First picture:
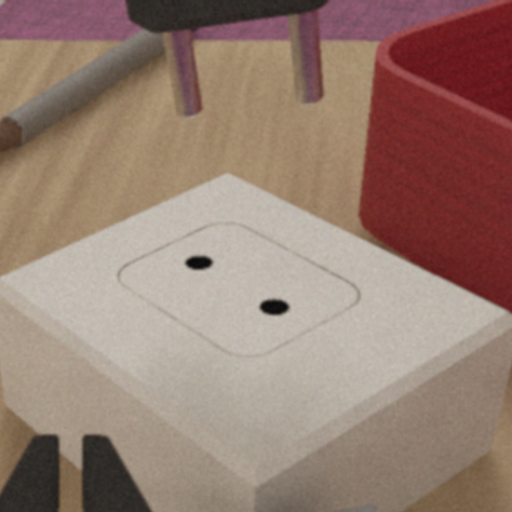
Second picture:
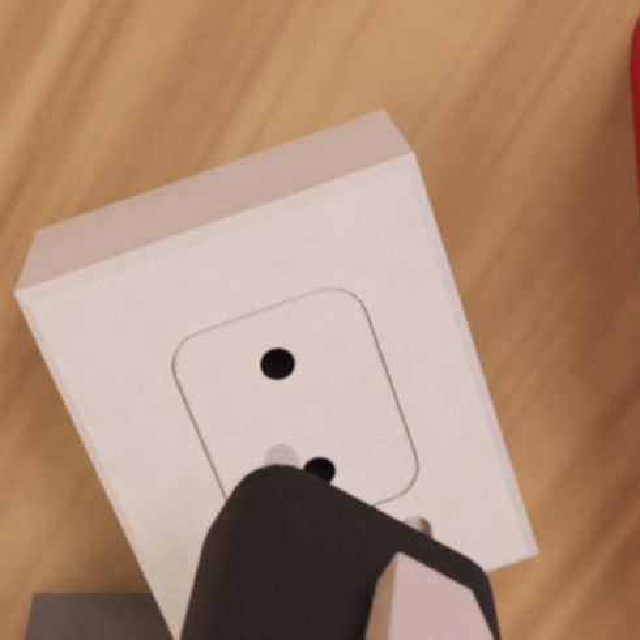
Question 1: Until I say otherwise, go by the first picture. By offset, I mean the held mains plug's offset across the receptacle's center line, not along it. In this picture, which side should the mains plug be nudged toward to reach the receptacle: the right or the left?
It should be nudged toward the left.
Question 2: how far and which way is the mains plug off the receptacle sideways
1 mm right
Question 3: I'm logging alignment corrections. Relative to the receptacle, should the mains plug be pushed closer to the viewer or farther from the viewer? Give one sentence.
It should be pushed closer to the viewer.
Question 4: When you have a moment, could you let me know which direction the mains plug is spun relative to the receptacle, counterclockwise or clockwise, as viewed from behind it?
Counterclockwise
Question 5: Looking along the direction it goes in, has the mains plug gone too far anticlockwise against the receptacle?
Yes
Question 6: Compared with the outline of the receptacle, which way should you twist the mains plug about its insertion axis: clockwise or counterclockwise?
Twist it clockwise.
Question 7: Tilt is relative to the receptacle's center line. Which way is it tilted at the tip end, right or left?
right
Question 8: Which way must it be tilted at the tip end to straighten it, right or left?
left
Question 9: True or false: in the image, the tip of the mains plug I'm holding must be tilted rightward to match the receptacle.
False
